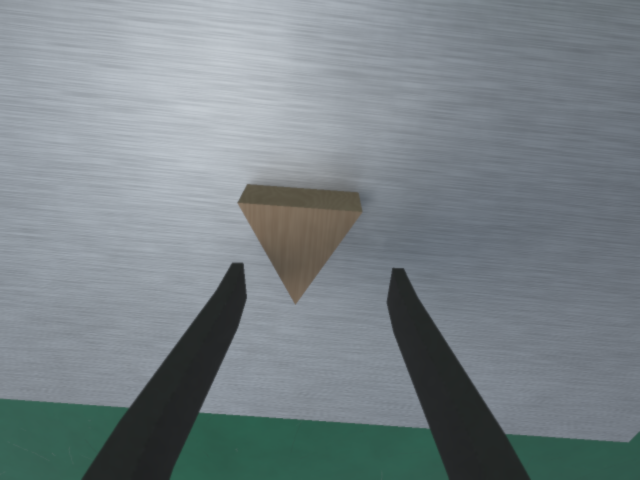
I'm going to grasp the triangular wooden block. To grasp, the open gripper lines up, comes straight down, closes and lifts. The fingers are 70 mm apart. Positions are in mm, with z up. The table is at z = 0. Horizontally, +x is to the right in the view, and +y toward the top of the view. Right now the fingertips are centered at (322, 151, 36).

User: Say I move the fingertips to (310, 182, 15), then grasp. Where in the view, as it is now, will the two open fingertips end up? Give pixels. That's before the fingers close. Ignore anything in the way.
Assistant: (222, 204) and (365, 209)

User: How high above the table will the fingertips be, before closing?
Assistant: 15 mm

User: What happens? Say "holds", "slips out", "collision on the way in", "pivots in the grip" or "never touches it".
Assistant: holds

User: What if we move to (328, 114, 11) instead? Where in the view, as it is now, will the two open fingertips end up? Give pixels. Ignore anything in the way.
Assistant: (271, 305) and (387, 309)

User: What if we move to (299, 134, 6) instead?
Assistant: (220, 271) and (339, 275)
